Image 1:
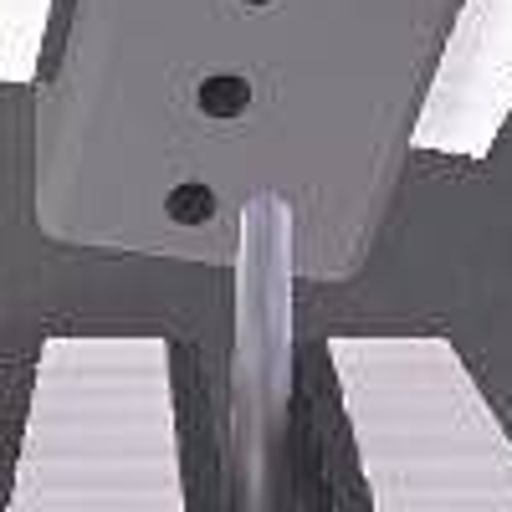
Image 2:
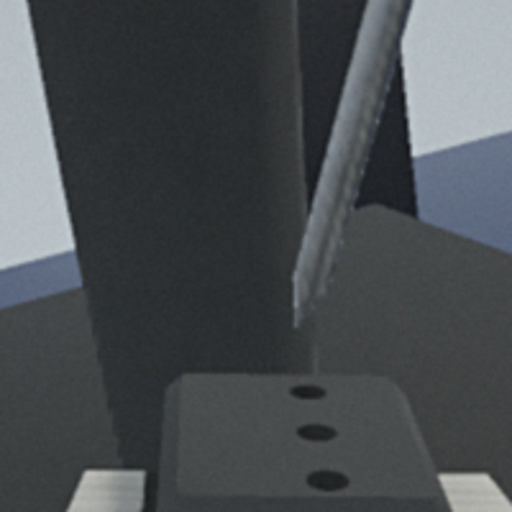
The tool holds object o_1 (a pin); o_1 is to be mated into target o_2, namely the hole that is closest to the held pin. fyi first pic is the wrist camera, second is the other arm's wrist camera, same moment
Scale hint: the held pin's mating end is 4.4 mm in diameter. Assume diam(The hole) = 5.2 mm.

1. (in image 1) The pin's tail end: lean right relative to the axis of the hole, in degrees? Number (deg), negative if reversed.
-4

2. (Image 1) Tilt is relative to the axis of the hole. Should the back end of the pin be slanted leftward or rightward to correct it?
It should be slanted rightward.

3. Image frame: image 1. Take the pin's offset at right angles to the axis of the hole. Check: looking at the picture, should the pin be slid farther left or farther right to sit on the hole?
Farther left

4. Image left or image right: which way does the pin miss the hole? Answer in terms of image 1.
Image right

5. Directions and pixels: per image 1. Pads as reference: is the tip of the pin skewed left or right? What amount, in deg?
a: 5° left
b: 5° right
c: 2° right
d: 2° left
b

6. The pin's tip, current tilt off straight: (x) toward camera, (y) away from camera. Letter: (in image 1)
y

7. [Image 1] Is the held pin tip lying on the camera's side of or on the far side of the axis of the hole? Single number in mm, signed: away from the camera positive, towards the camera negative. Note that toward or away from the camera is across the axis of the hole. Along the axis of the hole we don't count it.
+1.8

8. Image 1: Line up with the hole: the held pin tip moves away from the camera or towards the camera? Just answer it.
towards

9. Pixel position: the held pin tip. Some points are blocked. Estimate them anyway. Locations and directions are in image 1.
[266, 193]

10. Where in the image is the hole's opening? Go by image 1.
[223, 96]

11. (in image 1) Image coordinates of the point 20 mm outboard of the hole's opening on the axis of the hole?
[241, 222]

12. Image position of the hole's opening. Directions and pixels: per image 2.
[316, 432]

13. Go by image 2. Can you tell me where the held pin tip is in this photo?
[298, 326]

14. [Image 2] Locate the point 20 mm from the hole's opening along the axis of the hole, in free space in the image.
[327, 280]

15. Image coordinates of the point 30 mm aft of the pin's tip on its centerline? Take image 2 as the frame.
[366, 87]

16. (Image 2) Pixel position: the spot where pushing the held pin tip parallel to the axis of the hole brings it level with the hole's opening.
[292, 430]

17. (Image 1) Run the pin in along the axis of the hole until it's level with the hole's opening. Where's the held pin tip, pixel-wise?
[252, 107]

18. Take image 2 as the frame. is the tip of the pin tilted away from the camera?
yes

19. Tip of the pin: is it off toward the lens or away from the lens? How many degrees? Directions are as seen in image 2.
Away from the lens, 13°
